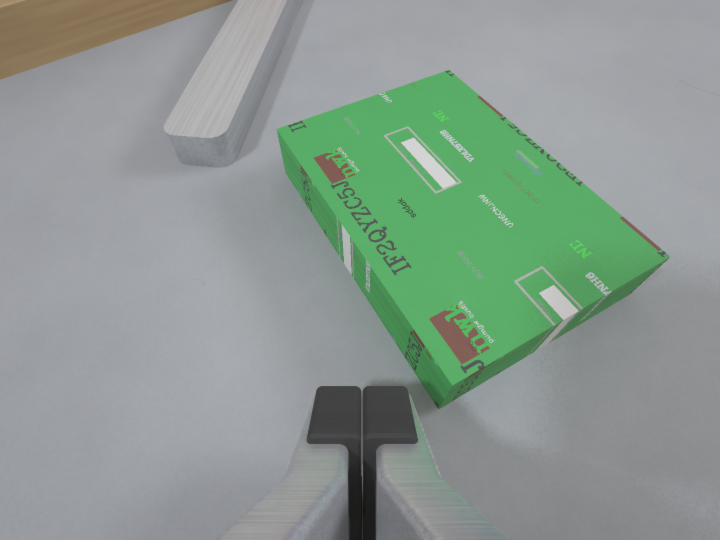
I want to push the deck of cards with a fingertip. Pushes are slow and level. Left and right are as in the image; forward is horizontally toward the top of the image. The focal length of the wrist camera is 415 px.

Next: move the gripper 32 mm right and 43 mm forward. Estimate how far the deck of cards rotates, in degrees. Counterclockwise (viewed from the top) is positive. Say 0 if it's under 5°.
35
